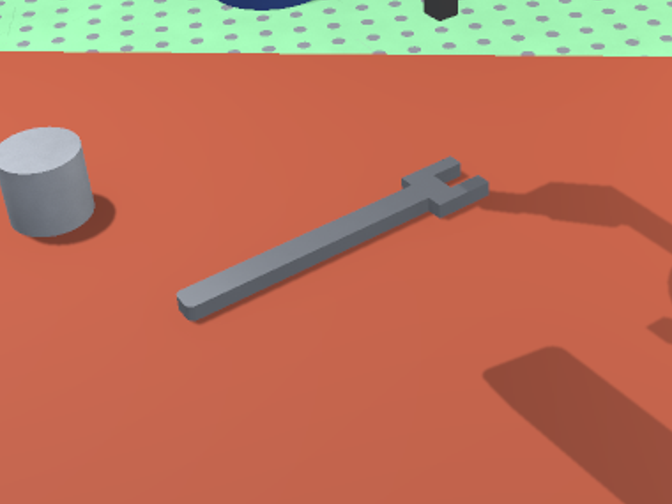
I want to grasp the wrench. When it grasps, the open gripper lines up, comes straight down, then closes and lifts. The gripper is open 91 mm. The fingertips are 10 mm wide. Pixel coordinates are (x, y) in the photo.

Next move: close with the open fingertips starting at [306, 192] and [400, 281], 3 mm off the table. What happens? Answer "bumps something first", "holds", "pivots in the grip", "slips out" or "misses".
holds
